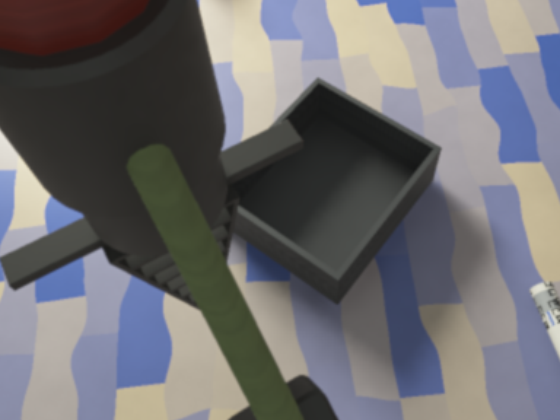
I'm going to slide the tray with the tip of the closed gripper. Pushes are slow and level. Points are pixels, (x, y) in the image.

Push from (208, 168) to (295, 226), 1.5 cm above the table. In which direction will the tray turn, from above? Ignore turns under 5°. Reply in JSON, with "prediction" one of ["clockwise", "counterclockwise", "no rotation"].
{"prediction": "counterclockwise"}
